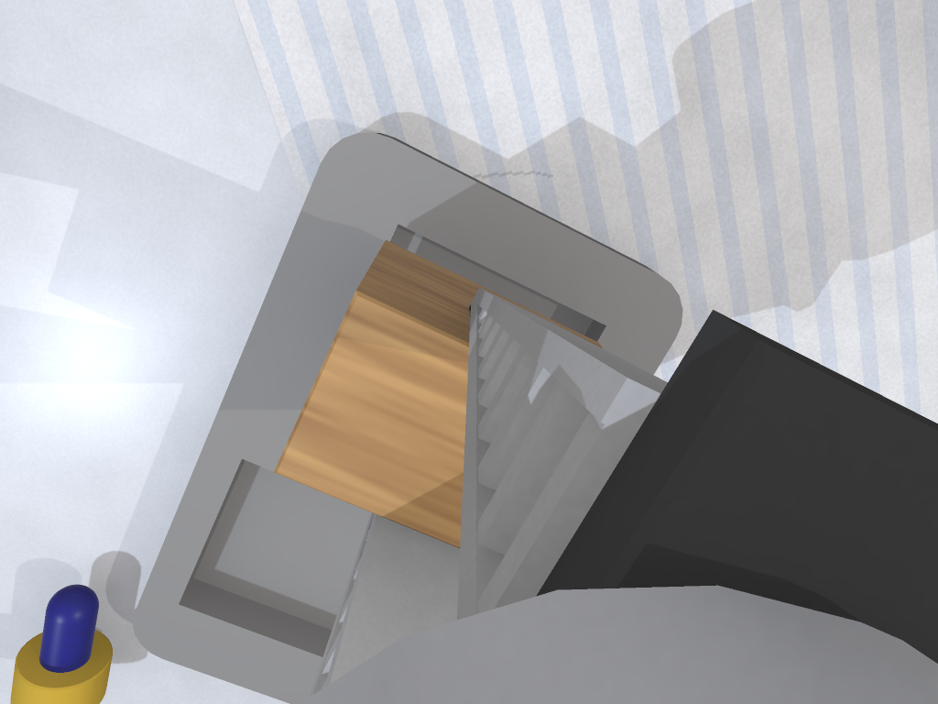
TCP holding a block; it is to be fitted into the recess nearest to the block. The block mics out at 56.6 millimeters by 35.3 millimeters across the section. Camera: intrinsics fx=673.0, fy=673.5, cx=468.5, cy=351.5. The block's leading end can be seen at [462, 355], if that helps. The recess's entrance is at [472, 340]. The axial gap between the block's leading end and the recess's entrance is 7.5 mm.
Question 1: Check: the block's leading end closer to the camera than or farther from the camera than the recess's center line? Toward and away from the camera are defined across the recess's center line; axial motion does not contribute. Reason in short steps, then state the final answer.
Leading end at [462, 355], recess at [472, 340]
Gap along the axis ≈ 7.5 mm
Pushed straight in, it lands at [461, 346]
Its miss has a component of 5.3 px farther from the camera
Scale that way ≈ 3.75 px/mm
Offset = 5.3 / 3.75 = 1.4 mm
So: farther

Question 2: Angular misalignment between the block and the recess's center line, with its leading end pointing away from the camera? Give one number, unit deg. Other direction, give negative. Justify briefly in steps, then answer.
If it were straight, the block would be seen about 18° from end-on
It's seen about 18° from end-on
Its tail end leans 18 - 18 = 0°
So: 0

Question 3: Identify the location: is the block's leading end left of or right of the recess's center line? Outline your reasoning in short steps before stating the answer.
Leading end at [462, 355], recess at [472, 340]
Gap along the axis ≈ 7.5 mm
Pushed straight in, it lands at [461, 346]
Its miss has a component of 10.9 px left
Scale that way ≈ 3.93 px/mm
Offset = 10.9 / 3.93 = 2.8 mm
So: left

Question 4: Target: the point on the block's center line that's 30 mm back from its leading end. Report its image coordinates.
[465, 402]

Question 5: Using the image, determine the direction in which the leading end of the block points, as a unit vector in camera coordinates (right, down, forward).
[-0.03, -0.31, 0.95]

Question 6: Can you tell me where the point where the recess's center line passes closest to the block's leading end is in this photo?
[473, 349]

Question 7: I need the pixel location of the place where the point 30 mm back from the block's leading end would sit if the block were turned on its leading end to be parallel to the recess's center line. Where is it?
[465, 402]
